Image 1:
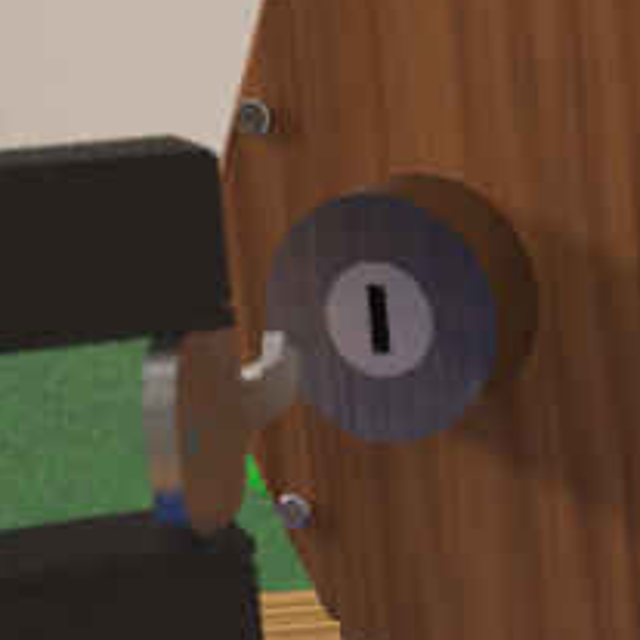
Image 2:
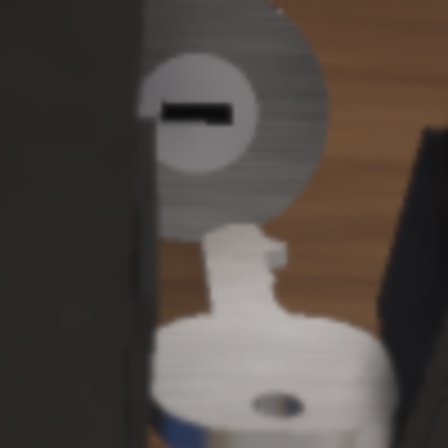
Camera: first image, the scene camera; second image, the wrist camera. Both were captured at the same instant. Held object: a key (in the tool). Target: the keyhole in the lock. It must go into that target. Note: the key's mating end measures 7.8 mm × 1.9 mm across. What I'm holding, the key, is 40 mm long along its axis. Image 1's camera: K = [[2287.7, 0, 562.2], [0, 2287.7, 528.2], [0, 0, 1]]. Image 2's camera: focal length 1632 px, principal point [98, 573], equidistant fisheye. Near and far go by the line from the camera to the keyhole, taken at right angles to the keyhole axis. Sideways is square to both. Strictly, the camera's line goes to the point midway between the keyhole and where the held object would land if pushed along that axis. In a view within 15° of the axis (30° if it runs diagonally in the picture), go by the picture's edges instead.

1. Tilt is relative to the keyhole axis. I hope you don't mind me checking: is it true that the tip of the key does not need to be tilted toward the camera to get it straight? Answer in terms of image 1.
No
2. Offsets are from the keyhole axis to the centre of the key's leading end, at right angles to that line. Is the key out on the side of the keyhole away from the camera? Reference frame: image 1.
No
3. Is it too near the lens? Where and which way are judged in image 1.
Yes
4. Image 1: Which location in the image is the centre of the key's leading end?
[290, 359]
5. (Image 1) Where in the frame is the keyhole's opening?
[378, 319]
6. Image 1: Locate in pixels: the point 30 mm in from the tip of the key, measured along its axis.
[197, 426]
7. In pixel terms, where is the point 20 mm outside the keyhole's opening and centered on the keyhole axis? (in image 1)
[300, 360]
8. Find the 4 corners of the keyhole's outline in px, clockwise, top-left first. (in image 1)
[366, 284], [385, 285], [391, 354], [372, 353]
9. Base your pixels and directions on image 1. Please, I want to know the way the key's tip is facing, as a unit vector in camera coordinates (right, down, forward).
[0.17, -0.27, 0.95]
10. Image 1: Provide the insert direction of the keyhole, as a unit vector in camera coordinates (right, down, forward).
[0.36, -0.31, 0.88]
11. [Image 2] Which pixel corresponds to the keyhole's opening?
[196, 113]
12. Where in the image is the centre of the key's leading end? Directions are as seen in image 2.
[242, 233]
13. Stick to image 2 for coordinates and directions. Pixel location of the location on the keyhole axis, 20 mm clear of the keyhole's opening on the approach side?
[200, 137]
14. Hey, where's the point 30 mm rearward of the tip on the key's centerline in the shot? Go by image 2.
[270, 385]
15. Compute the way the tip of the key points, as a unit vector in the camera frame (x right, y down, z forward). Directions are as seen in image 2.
[0.00, -0.57, 0.82]
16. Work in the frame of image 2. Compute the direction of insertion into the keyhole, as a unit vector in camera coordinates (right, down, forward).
[0.04, -0.40, 0.92]
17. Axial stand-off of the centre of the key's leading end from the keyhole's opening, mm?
34.8 mm
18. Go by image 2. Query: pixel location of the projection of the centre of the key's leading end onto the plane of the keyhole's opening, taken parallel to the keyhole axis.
[228, 173]
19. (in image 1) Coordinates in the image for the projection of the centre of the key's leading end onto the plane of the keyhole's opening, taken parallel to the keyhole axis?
[429, 288]
